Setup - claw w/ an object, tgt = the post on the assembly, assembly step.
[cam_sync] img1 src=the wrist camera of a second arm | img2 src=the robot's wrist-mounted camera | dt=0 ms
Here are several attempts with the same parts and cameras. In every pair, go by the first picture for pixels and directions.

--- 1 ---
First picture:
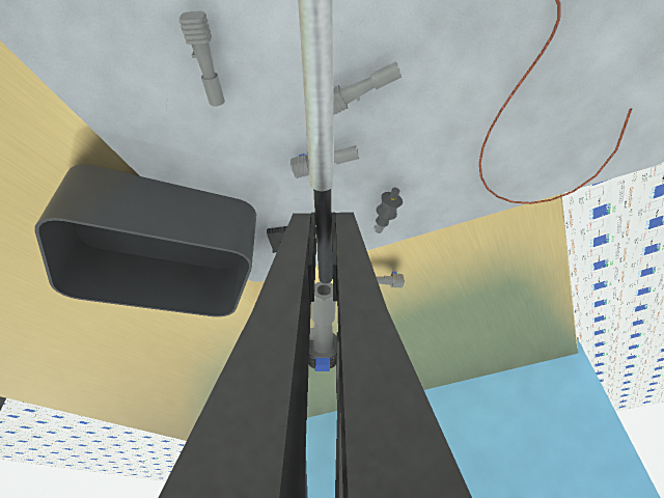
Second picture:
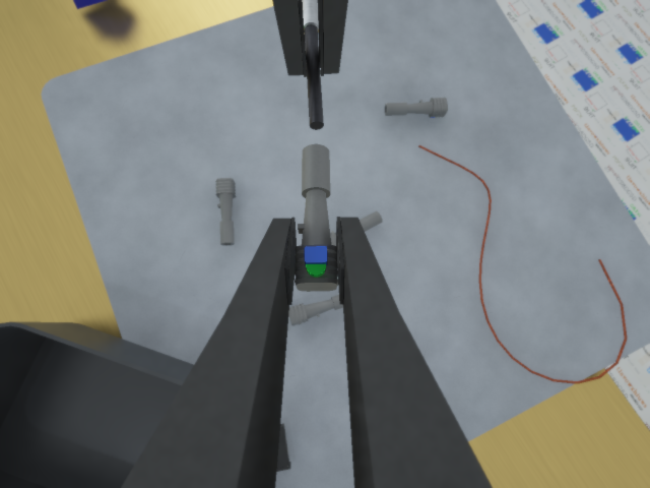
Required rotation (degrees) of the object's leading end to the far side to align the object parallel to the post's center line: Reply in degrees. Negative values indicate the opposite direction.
-4

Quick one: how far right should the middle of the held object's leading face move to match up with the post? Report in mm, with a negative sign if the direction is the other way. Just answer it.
0.9
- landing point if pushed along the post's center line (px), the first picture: [323, 274]

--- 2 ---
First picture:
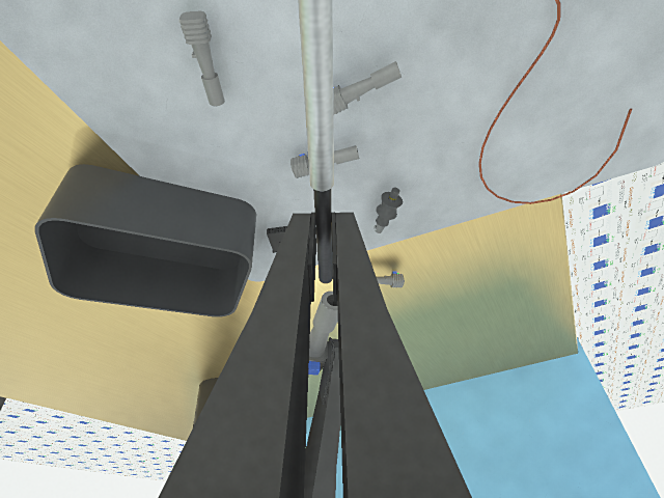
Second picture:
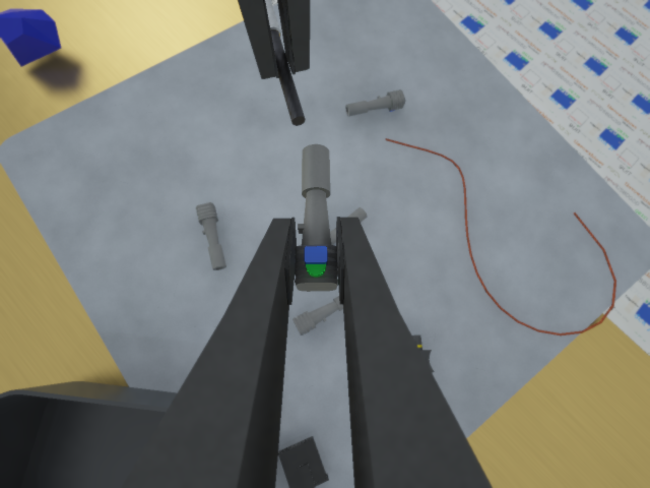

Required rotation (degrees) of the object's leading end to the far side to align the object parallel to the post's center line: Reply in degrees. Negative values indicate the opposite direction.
-1

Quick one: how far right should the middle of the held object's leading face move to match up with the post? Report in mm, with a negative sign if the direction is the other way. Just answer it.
-3.1
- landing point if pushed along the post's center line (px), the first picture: [333, 277]
